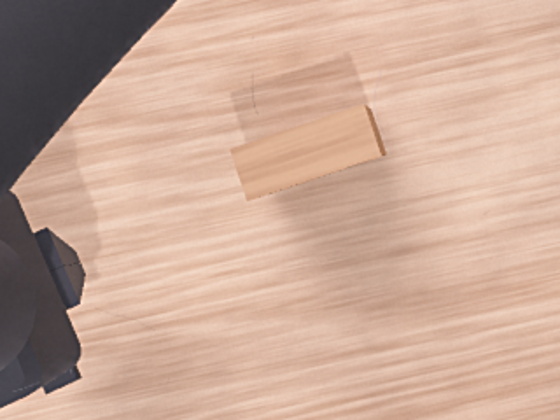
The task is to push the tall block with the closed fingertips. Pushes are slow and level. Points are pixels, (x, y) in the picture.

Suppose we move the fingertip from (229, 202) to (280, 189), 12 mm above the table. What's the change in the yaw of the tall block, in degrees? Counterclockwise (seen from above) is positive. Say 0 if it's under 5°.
6
